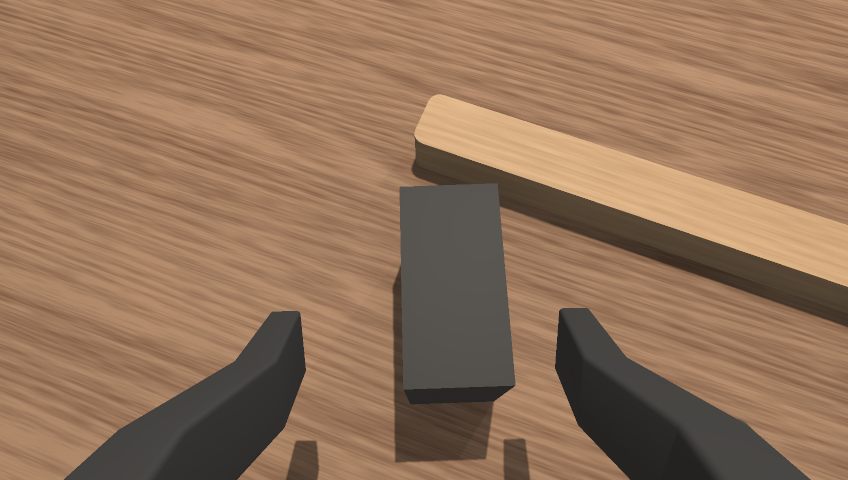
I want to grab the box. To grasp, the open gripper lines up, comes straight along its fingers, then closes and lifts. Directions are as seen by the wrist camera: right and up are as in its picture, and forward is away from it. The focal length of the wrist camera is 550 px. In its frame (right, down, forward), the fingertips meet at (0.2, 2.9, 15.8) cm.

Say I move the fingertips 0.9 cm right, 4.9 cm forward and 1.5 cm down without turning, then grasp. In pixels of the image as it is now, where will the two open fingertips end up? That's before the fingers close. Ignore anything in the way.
(354, 357) and (548, 355)

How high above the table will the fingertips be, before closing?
3.7 cm

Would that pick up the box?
Yes.

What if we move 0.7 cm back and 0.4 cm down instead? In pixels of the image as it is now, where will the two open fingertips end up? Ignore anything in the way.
(297, 361) and (563, 359)

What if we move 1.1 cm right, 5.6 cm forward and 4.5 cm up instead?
(364, 200) and (551, 198)

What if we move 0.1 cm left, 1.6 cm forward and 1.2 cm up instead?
(310, 296) and (541, 294)

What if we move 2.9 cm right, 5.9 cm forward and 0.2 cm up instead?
(408, 309) and (593, 307)
